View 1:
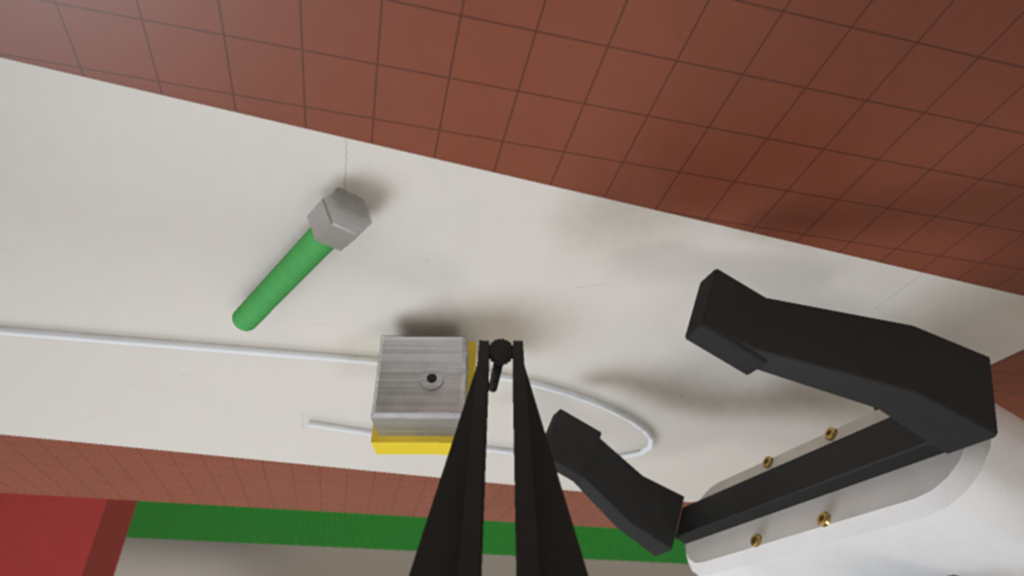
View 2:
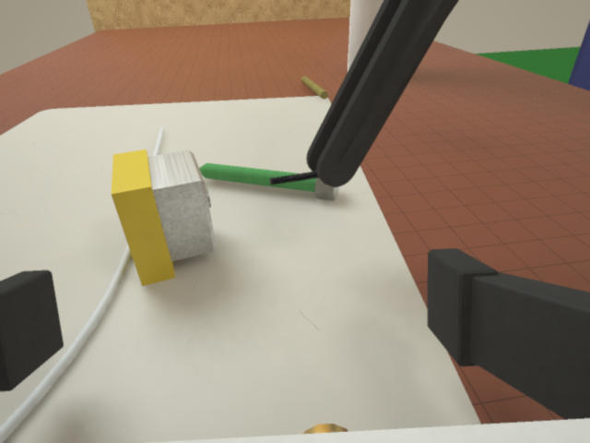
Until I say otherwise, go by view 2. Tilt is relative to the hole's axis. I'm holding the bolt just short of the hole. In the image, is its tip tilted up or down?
Up
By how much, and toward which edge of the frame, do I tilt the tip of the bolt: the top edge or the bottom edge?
3° toward the bottom edge
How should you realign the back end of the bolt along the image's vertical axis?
Tilt it up
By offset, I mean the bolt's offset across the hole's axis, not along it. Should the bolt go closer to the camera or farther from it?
Farther
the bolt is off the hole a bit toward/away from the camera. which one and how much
toward, 25.3 mm
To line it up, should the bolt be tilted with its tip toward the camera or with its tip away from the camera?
Tilt it 5° with its tip toward the camera.
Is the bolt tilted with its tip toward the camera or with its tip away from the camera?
It's tilted 5° with its tip away from the camera.
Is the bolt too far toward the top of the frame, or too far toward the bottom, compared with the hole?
Too far toward the top
